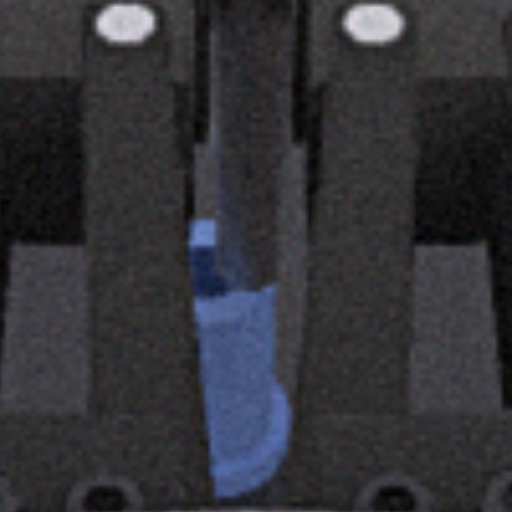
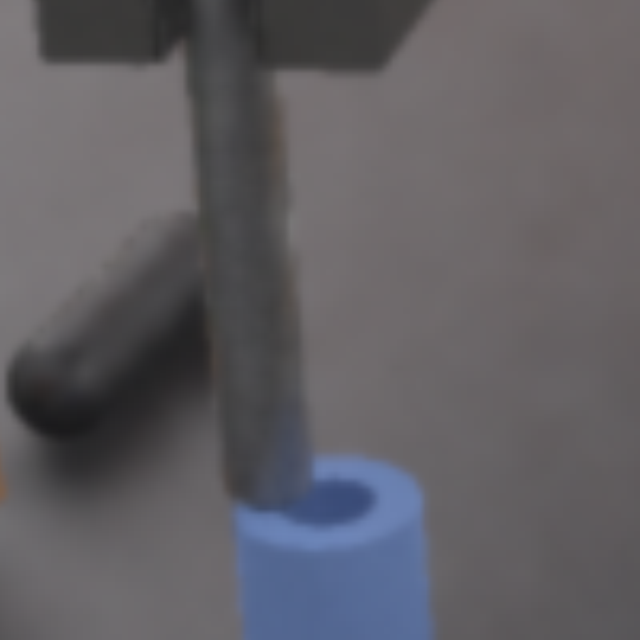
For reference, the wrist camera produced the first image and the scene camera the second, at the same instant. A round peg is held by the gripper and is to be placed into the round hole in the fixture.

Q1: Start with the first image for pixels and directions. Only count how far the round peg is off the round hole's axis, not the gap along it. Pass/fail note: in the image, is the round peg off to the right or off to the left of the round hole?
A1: Off to the right
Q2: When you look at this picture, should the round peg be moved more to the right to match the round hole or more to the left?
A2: left
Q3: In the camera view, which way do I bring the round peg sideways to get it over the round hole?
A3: To the left
